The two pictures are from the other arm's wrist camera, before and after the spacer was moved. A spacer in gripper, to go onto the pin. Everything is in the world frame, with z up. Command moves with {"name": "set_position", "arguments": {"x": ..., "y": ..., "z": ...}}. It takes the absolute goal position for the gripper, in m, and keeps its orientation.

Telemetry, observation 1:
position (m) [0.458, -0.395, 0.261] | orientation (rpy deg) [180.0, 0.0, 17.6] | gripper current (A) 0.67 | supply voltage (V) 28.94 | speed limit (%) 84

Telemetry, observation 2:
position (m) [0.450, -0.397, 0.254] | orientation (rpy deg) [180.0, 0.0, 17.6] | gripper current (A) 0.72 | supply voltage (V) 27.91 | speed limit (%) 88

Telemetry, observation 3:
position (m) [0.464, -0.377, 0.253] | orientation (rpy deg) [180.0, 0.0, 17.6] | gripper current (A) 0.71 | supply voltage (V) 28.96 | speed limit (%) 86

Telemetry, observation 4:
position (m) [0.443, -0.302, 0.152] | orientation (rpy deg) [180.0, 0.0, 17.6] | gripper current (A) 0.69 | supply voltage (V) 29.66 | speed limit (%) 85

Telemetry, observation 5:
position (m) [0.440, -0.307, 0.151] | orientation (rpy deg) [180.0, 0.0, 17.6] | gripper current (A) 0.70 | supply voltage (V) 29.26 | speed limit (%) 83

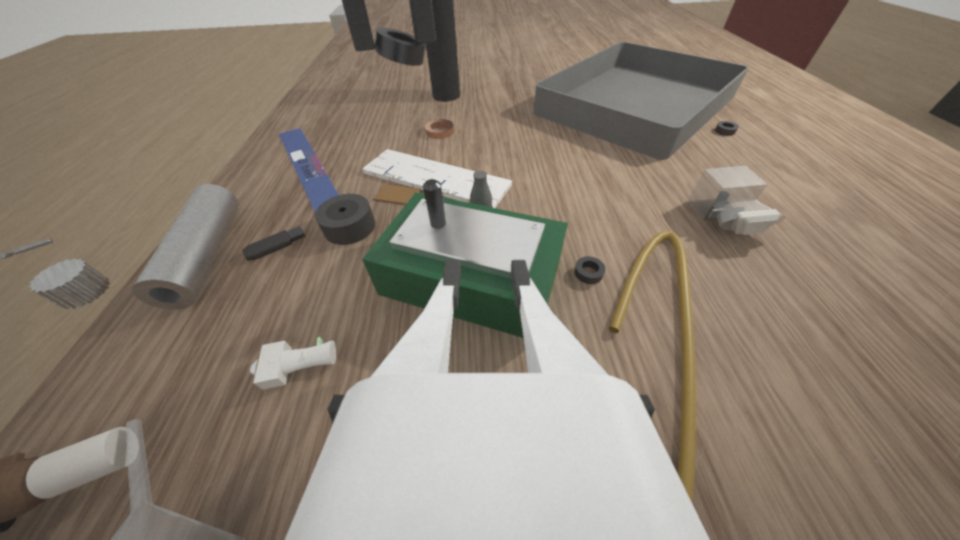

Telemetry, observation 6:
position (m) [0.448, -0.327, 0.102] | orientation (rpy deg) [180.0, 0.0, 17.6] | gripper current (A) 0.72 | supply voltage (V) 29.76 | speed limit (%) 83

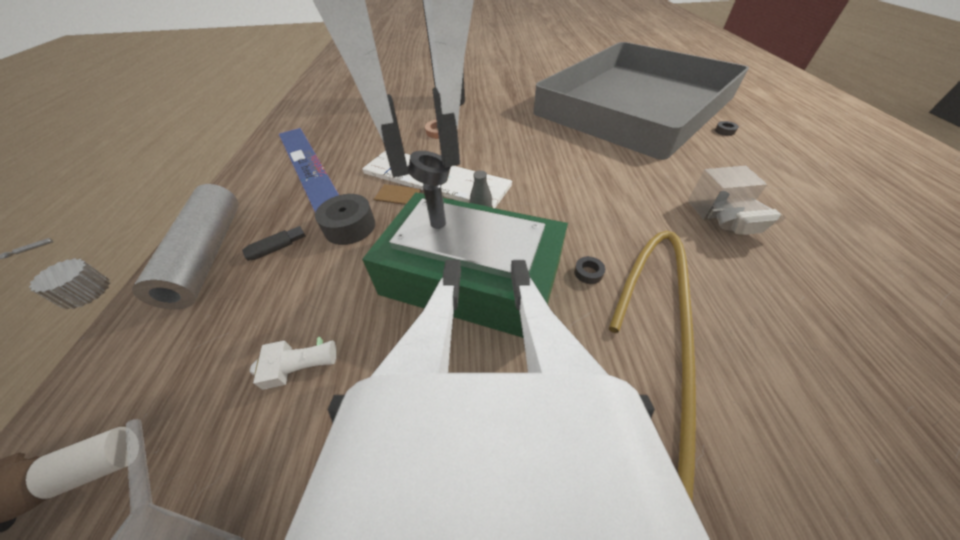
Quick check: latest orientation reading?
[180.0, 0.0, 17.6]
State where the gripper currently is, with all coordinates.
[0.448, -0.327, 0.102]
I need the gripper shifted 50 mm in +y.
{"name": "set_position", "arguments": {"x": 0.448, "y": -0.277, "z": 0.102}}
